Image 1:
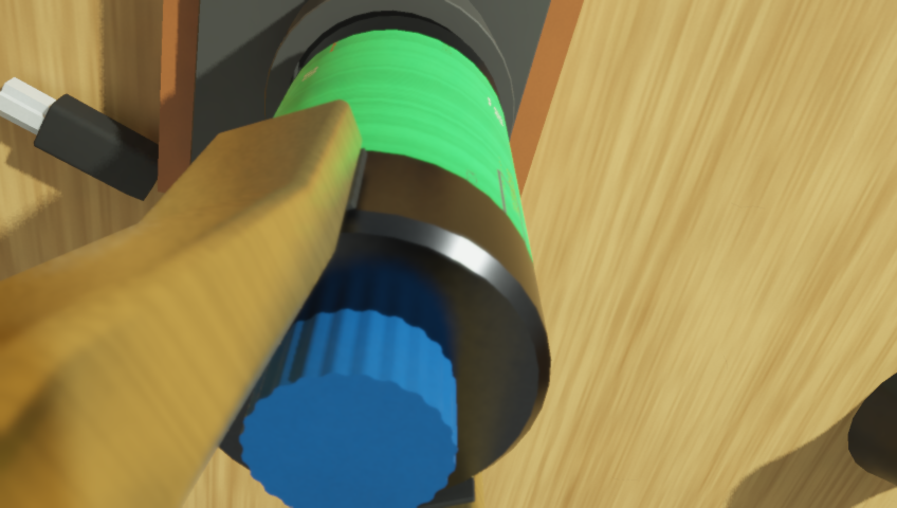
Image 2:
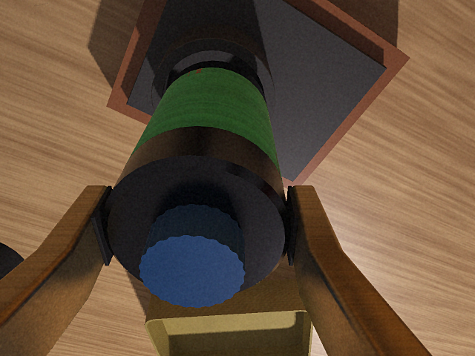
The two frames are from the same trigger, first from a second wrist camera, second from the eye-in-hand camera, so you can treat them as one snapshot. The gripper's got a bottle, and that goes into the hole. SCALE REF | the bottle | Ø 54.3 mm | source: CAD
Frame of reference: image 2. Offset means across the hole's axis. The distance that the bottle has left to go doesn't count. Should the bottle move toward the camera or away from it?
toward
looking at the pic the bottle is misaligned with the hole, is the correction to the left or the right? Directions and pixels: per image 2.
to the left
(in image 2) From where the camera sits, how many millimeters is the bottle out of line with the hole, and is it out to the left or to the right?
1.3 mm, to the right
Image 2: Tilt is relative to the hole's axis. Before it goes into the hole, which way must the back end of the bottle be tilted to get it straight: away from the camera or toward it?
The back end must be tilted 4° away from the camera.
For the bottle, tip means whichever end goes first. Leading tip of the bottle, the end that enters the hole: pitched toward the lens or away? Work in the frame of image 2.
Away
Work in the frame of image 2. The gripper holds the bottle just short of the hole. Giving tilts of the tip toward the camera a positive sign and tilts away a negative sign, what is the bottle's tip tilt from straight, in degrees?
-4°
